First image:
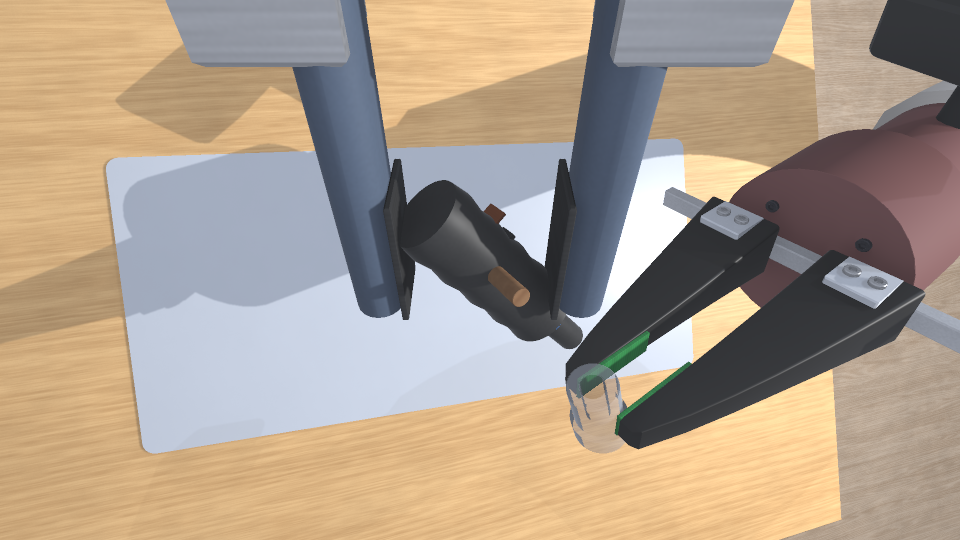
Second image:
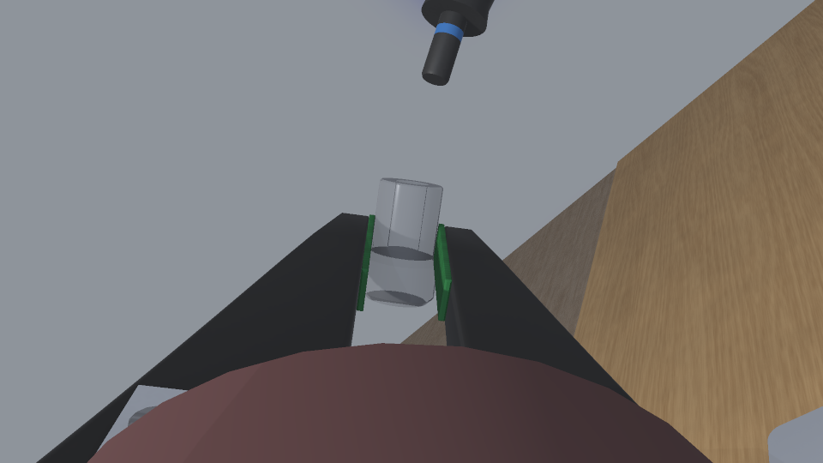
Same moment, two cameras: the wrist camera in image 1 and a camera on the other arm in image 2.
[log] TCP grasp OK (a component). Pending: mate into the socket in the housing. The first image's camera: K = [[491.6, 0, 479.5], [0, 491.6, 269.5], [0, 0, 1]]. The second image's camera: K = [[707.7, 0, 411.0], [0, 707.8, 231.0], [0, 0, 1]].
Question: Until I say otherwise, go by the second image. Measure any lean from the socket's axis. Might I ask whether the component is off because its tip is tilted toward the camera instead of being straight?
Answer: Yes

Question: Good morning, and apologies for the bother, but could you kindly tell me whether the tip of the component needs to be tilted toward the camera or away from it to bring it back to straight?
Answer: Away

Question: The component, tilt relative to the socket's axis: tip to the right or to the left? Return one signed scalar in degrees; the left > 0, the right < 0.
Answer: 9

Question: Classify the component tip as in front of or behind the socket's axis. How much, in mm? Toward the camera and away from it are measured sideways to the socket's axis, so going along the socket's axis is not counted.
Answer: 1.5 mm behind

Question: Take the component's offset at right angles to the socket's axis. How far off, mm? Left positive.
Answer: -2.0 mm
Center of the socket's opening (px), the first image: [592, 386]
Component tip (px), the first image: [572, 338]
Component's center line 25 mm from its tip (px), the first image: [518, 292]
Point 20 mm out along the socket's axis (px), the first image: [584, 350]
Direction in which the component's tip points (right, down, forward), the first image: [0.60, 0.50, 0.62]
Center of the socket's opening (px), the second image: [411, 182]
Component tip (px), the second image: [434, 79]
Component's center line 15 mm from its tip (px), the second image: [451, 24]
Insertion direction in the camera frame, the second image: [-0.14, 0.98, 0.15]
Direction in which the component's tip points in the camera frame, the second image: [-0.29, 0.94, -0.19]
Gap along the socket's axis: 25.2 mm
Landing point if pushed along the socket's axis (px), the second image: [420, 183]
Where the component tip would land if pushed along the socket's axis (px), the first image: [583, 384]

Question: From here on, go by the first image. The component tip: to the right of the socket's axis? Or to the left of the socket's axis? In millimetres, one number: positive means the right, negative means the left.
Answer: -2.3

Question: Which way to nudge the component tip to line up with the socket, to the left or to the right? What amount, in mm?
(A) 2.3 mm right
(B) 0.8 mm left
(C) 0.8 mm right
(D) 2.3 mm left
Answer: A
